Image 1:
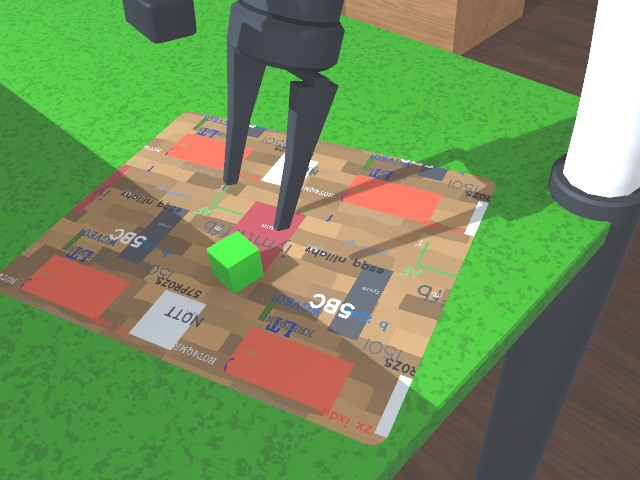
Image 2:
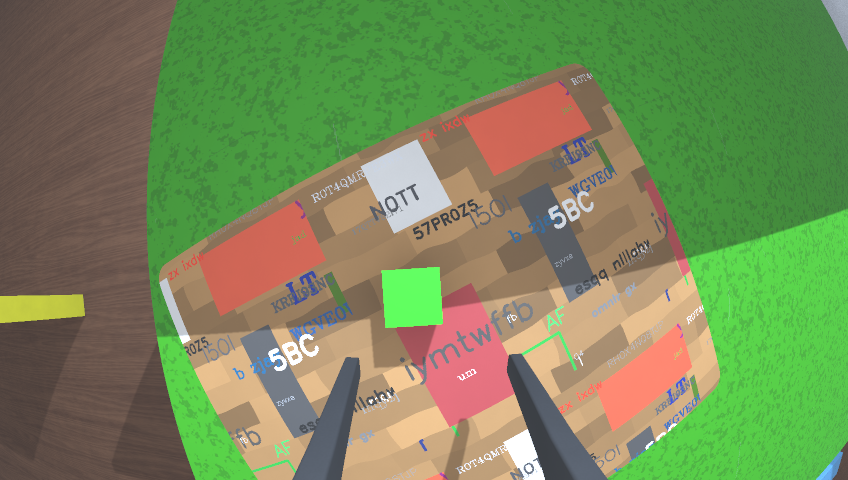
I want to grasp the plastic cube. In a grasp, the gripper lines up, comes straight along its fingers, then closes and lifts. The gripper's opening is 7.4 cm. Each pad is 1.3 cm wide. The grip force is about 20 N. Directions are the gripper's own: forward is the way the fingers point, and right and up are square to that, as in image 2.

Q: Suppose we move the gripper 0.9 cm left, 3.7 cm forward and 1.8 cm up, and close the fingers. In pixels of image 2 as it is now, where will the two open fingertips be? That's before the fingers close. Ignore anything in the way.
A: (350, 302) and (479, 301)

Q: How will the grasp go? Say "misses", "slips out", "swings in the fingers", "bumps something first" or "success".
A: success

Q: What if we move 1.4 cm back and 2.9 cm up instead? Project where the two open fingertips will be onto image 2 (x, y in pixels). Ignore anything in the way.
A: (350, 330) and (522, 327)

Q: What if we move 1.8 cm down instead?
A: (362, 392) and (503, 389)
